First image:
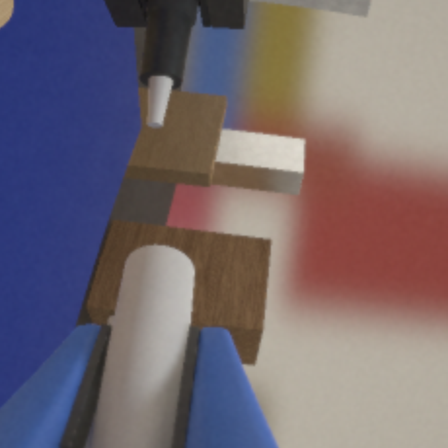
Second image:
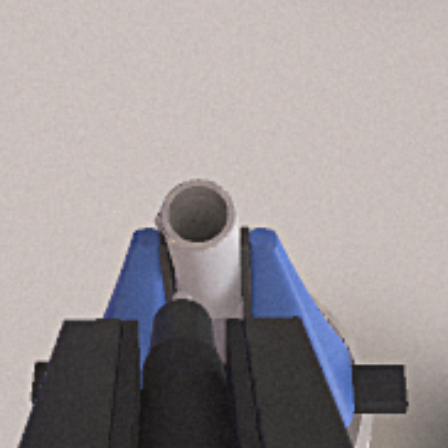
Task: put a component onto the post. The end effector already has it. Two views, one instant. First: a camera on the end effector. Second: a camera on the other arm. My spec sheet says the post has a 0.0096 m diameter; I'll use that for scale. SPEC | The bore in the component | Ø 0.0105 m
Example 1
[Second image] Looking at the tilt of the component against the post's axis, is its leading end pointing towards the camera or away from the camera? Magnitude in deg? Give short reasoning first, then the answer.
Leading end at [198, 213]
30 mm back along its center line: [208, 264]
If it were straight, that would be at [194, 166]
The difference has a component of 88.5 px away from the camera
At about 4.74 px/mm, that's 88.5 / 4.74 = 18.7 mm
Its rear end leans asin(18.7 / 30) = 39° that way, so its leading end points towards the camera
Final answer: towards, 39 deg
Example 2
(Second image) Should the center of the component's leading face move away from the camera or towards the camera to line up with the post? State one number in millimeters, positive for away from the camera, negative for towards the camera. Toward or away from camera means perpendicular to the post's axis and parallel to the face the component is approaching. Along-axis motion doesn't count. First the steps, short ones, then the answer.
The second image: leading end at [198, 213], post at [181, 300]
The first image: leading end at [159, 269], post at [154, 124]
Let g be the gap along the axis, d the offset away from the second image's camera, and s the offset to the right in the second image
s ≈ 3.2 mm
In the second image it looks 14.9 mm out along the axis: 0.39 g - 0.92 d + 0.02 s = 14.9
In the first image it looks 26.8 mm out along the axis: 0.94 g - 0.34 d - 0.07 s = 26.8
Solving: g = 27.1 mm, d = -4.7 mm
Final answer: 4.7
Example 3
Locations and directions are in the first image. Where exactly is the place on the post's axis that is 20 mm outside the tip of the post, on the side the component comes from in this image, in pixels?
[142, 226]
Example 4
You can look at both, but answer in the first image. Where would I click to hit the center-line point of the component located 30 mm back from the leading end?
[140, 409]
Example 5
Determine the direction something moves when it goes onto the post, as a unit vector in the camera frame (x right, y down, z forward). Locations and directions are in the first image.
[0.07, -0.99, 0.13]
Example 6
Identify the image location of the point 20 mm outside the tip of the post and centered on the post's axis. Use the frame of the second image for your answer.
[180, 253]
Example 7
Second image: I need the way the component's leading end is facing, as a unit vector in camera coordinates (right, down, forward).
[-0.11, -0.43, -0.90]
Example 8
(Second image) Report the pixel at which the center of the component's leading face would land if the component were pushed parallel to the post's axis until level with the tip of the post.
[202, 271]
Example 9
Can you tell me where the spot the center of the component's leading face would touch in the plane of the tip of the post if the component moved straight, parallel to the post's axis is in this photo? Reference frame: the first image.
[174, 133]
